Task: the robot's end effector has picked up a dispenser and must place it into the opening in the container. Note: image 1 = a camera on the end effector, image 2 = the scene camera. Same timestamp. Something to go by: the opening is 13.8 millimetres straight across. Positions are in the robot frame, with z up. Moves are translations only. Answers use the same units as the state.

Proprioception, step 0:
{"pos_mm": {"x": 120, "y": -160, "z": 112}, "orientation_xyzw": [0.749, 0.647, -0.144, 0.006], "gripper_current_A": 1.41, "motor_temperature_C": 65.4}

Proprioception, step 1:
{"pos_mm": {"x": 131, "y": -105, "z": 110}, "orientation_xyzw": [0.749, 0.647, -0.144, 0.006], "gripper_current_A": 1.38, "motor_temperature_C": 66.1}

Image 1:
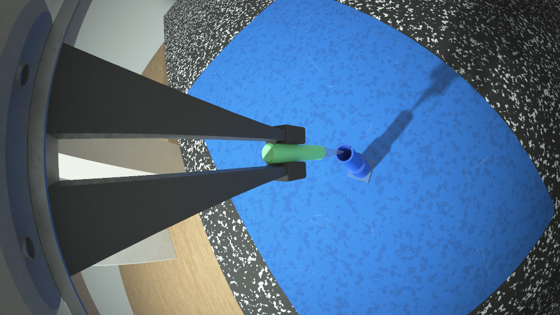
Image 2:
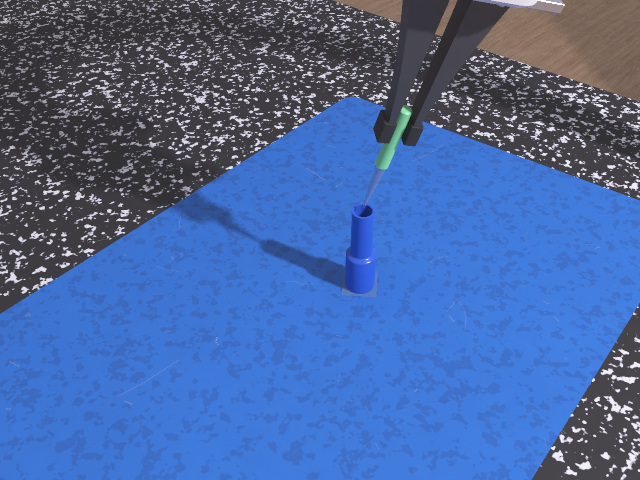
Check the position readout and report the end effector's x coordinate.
131 mm
